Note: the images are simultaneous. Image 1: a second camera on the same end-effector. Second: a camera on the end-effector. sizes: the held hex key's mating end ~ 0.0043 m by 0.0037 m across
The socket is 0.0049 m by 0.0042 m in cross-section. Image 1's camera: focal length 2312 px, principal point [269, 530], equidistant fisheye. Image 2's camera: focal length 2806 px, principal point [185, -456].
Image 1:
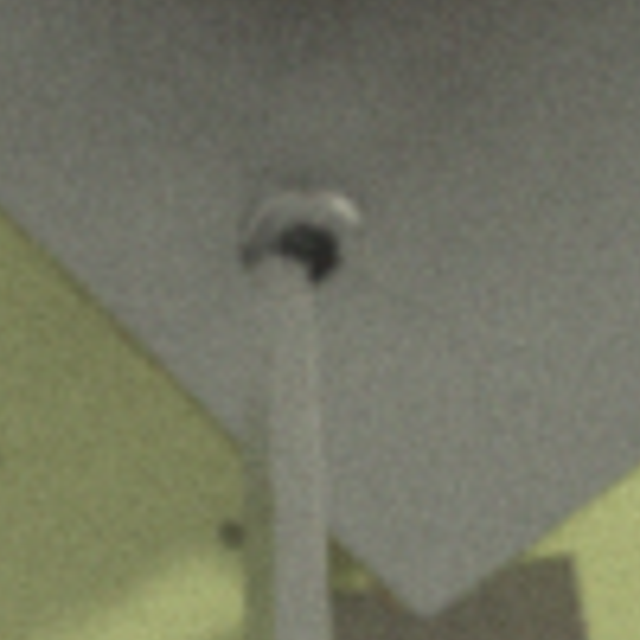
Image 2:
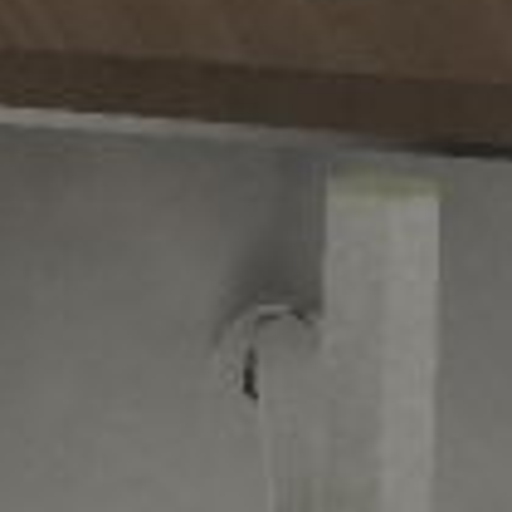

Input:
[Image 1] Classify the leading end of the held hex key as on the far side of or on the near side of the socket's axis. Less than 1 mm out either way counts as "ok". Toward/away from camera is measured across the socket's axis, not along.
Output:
far side
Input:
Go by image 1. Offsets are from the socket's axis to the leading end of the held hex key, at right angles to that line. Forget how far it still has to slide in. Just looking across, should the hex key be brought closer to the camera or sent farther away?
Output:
closer
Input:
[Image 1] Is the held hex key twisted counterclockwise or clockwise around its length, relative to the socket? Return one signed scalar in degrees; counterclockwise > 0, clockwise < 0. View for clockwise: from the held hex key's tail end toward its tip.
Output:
3
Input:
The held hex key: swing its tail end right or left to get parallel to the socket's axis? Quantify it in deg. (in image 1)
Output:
left, 1 deg
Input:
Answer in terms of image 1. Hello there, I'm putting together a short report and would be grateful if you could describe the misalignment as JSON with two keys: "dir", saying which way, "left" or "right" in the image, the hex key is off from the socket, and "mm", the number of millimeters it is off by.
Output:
{"dir": "left", "mm": 1.7}
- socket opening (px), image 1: [306, 254]
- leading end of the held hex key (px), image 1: [279, 283]
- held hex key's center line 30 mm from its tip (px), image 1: [284, 535]
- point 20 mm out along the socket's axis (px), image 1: [305, 399]
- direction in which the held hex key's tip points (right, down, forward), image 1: [-0.01, -0.52, 0.86]
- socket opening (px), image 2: [279, 374]
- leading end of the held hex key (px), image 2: [286, 347]
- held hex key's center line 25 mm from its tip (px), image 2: [304, 482]
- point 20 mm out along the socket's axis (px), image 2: [302, 480]
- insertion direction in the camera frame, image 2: [-0.03, 0.01, 1.00]
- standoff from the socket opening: 1.7 mm
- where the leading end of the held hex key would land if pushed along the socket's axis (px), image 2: [284, 339]
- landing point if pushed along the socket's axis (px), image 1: [279, 272]
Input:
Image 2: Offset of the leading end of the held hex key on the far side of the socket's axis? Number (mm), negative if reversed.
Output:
-2.0
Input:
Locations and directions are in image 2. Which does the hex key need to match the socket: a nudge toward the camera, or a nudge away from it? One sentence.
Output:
It needs a nudge away from the camera.
